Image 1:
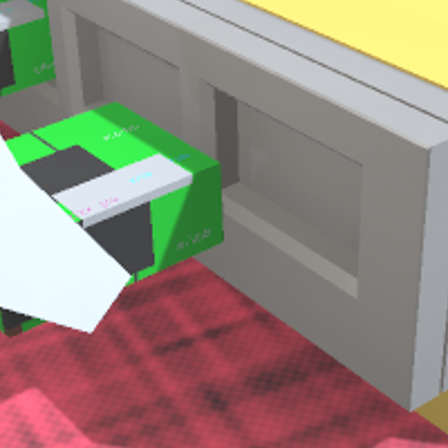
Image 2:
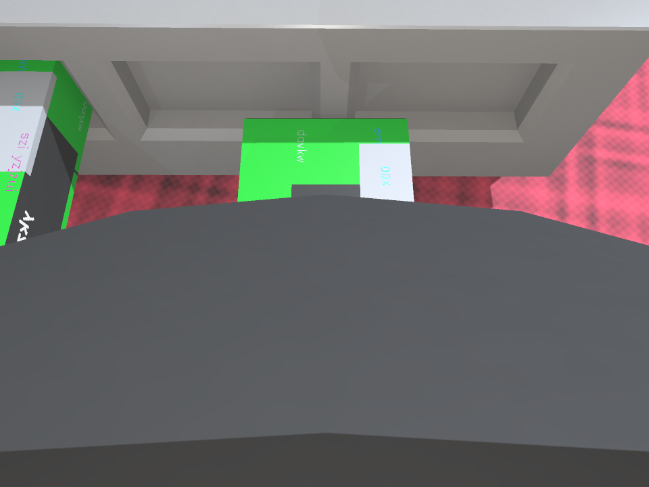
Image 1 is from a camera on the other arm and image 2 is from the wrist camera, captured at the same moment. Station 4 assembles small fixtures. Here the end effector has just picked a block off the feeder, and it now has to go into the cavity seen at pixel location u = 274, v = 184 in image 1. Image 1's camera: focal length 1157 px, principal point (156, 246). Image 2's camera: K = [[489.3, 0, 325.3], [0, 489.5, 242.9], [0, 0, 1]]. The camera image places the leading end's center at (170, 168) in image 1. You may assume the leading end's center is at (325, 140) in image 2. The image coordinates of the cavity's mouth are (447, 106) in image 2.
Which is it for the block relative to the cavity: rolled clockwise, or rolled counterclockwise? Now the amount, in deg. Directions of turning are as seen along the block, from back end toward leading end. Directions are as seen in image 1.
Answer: 0 deg
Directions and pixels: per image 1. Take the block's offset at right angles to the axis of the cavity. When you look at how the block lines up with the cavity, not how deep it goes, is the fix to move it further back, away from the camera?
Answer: No
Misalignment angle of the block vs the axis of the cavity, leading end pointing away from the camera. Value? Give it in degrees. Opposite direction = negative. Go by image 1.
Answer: 0
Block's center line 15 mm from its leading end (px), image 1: (103, 195)
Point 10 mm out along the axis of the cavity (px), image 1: (228, 203)
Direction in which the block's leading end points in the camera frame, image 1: [0.82, -0.36, 0.45]
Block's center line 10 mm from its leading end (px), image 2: (325, 180)
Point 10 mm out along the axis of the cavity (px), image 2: (452, 147)
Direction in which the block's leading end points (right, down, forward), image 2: [0.00, -0.92, 0.39]
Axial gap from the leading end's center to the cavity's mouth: 4.1 mm
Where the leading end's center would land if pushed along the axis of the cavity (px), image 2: (325, 124)
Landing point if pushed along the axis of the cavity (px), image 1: (187, 161)
